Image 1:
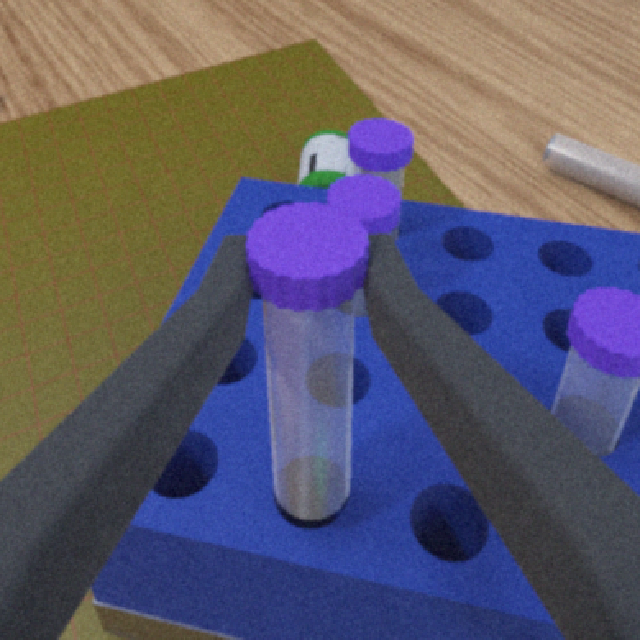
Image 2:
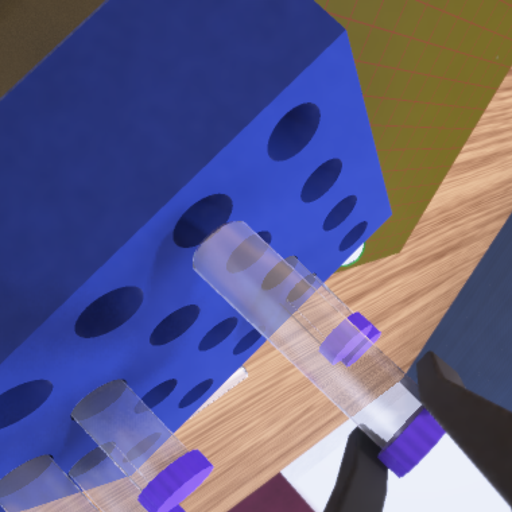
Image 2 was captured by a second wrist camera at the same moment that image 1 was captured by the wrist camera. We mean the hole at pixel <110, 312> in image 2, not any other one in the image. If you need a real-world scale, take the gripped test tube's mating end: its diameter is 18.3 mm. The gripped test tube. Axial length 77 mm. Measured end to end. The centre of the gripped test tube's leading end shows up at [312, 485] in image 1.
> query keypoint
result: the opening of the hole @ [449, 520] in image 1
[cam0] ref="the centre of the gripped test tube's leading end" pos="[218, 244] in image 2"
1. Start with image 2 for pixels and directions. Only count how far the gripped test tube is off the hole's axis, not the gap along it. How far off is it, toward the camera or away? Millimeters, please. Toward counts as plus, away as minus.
+11.8 mm
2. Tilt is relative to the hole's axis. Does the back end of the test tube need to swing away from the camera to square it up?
No
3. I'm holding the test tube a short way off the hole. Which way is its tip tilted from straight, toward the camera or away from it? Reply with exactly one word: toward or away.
toward
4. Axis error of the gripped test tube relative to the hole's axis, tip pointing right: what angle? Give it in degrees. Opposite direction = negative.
-1.7
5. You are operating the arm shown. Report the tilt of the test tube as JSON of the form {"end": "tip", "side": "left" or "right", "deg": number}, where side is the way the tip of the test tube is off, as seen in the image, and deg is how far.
{"end": "tip", "side": "left", "deg": 1.7}
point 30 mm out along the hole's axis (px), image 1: [464, 449]
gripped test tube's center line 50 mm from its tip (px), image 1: [309, 339]
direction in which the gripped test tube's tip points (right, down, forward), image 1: [0.00, 0.86, 0.52]
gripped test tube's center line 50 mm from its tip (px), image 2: [354, 373]
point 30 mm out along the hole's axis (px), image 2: [184, 389]
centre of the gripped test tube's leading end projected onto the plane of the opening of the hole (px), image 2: [193, 220]
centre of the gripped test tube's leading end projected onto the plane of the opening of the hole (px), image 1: [312, 507]
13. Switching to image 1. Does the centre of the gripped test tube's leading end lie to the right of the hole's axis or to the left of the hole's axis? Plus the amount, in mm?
left, 34.2 mm
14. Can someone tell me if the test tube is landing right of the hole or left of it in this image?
It's landing left of it.
